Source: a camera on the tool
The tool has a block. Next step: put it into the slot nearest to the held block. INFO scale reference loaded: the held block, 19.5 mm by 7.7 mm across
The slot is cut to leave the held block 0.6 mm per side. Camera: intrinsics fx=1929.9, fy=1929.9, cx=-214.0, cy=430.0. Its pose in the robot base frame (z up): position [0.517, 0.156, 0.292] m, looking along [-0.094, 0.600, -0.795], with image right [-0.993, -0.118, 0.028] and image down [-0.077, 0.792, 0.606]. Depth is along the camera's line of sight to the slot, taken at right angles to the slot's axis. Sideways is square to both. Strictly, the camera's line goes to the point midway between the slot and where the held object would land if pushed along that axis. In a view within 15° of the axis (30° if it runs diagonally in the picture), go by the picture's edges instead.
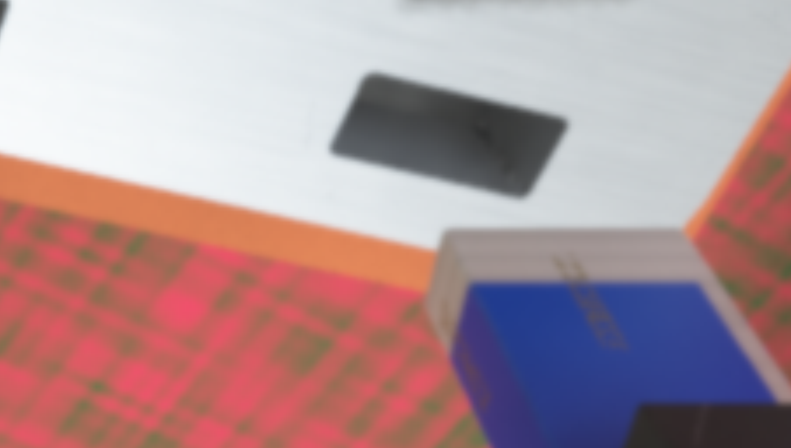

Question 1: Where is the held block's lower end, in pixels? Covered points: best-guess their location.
[550, 266]
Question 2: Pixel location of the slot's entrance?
[448, 136]
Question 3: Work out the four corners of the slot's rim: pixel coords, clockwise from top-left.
[366, 69], [573, 119], [526, 201], [324, 153]
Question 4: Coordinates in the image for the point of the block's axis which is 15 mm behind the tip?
[613, 375]
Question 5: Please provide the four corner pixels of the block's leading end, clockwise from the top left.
[441, 226], [683, 226], [657, 305], [422, 305]
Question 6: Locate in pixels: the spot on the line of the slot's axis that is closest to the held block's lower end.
[532, 271]
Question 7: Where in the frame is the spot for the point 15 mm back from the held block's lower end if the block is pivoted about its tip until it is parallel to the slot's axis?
[619, 373]
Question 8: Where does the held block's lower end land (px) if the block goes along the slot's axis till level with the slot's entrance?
[465, 132]
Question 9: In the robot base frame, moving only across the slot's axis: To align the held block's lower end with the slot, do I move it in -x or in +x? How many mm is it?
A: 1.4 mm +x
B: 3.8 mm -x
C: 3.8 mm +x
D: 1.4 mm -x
A
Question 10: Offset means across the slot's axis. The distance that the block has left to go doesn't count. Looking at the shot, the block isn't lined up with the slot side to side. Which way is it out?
Right
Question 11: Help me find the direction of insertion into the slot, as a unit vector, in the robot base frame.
[0.00, 0.00, -1.00]
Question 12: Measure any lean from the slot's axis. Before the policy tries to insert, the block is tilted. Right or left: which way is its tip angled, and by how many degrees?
Right, 1.7 degrees
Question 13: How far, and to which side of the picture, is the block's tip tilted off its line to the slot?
1.7° to the right
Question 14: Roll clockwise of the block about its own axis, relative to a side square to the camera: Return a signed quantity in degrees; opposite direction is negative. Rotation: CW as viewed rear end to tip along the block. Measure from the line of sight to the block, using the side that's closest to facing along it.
+35.9
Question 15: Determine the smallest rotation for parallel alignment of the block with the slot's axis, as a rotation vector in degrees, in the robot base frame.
[1, -2, 0]
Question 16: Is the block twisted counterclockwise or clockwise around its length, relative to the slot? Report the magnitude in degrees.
counterclockwise, 15.0°
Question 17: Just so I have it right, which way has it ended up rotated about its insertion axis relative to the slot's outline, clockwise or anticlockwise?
Anticlockwise
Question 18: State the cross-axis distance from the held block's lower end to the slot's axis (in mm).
1.5 mm
